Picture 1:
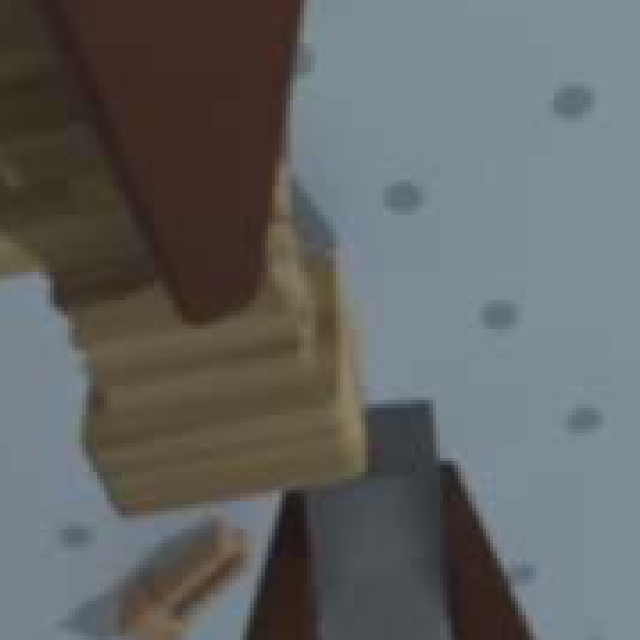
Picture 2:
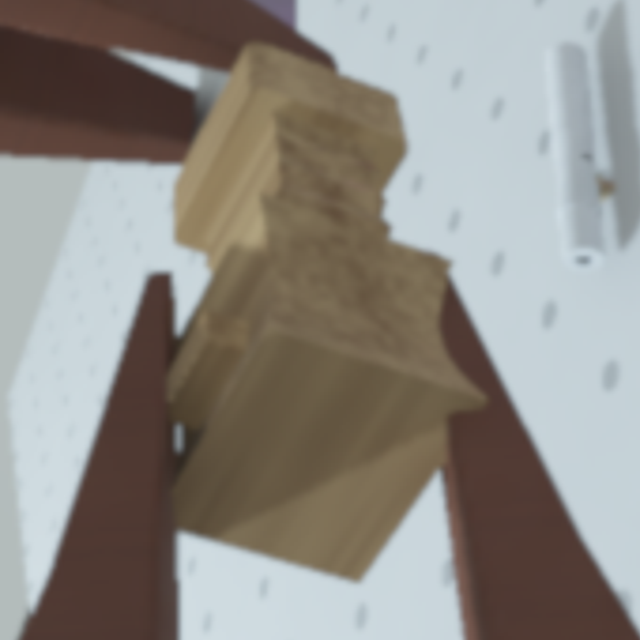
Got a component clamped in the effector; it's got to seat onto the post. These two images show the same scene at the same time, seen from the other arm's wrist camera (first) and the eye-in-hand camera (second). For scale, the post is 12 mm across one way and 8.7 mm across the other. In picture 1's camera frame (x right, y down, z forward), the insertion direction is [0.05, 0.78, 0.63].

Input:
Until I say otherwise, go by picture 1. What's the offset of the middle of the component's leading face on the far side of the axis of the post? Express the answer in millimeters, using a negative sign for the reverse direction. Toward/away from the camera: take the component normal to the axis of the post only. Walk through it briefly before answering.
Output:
Picture 1: leading end at (243, 420), post at (369, 440)
Picture 2: leading end at (284, 143), post at (239, 184)
Let g be the gap along the axis, d the offset away from picture 1's camera, and s the offset to the right in picture 1
s ≈ -10.8 mm
In picture 1 it looks 2.7 mm out along the axis: 0.66 g + 0.75 d + 0.05 s = 2.7
In picture 2 it looks 4.7 mm across the axis (right is positive): 0.95 d - 0.3 s = 4.7
Solving: g = 3.2 mm, d = 1.5 mm
Final answer: 1.5
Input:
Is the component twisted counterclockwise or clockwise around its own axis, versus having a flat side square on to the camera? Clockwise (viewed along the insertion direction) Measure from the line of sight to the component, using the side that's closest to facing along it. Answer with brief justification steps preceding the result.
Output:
Across its leading end, its midline runs from (126, 442) to (362, 397)
Square to the camera, that would run from (128, 469) to (355, 371)
So it's rolled about 18° clockwise
Final answer: Clockwise
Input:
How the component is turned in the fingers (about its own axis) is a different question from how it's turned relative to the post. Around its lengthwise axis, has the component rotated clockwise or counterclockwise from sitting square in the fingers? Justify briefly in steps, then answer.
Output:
Across its leading end, its midline runs from (126, 442) to (362, 397)
Square in the fingers, that would run from (135, 485) to (346, 358)
So it's rolled about 29° clockwise
Final answer: Clockwise
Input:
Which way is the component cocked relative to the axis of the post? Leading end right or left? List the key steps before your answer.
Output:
Leading end at (243, 420)
10 mm back along its center line: (210, 341)
If it were straight, that would be at (230, 338)
The difference has a component of 20.1 px left
At about 12.01 px/mm, that's 20.1 / 12.01 = 1.7 mm
Its rear end leans asin(1.7 / 10) = 10° that way, so its leading end points right
Final answer: Right
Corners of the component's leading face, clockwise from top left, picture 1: (135, 368), (359, 325), (366, 478), (115, 524)
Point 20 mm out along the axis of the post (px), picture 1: (356, 273)
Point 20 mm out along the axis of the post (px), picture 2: (231, 320)
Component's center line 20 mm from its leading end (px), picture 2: (296, 259)
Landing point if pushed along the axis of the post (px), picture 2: (284, 123)
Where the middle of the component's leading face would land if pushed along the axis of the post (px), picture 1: (247, 443)
